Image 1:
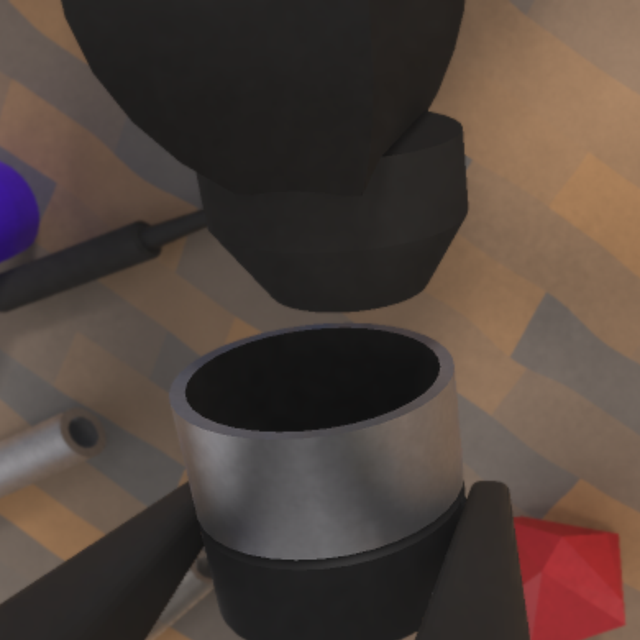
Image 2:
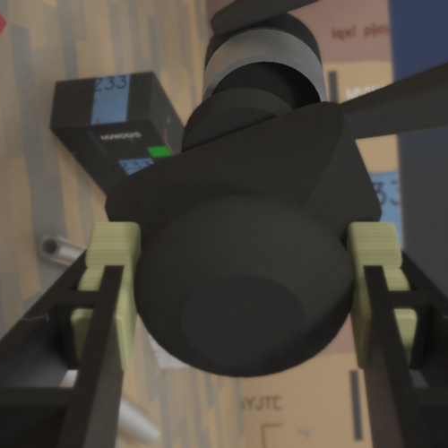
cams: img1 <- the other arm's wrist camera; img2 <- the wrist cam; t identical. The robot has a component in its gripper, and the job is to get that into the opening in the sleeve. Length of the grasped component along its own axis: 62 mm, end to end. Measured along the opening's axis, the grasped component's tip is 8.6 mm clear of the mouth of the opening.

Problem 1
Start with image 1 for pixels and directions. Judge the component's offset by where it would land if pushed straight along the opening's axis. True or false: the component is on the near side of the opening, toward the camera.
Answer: False

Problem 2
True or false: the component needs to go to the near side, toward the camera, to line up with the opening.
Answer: True

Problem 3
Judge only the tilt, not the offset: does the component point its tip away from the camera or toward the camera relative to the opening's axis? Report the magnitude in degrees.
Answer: 0°

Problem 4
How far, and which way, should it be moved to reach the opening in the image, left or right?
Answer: 4.7 mm left

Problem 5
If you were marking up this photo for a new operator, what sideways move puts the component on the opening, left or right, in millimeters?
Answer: Left, 4.7 mm
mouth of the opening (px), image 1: (316, 374)
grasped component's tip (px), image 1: (350, 284)
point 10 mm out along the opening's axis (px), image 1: (301, 282)
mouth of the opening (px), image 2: (264, 114)
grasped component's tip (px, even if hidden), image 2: (243, 125)
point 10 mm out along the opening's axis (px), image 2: (265, 137)
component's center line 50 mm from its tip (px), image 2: (243, 272)
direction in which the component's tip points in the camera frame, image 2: [0.00, -0.61, 0.79]
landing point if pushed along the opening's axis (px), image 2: (243, 106)
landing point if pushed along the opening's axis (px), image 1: (360, 360)
